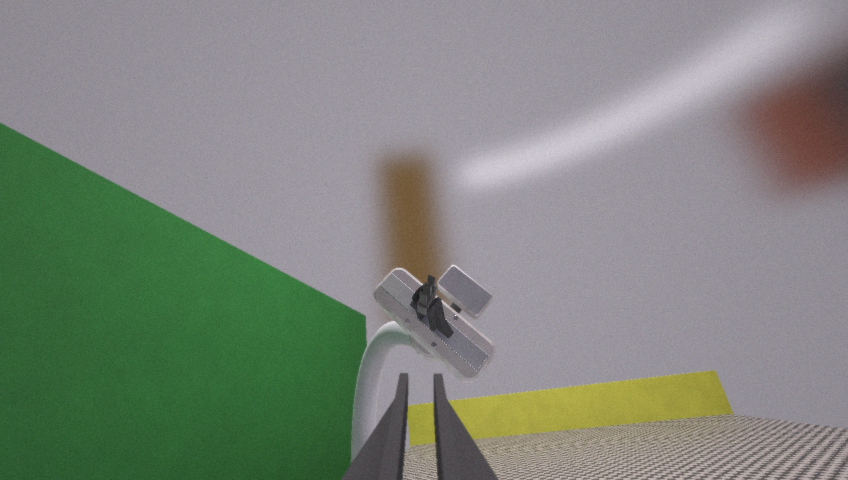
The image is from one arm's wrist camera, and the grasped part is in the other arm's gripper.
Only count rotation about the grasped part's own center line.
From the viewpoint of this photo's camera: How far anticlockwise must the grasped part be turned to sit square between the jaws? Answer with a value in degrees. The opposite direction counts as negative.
-16
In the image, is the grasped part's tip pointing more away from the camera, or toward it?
toward
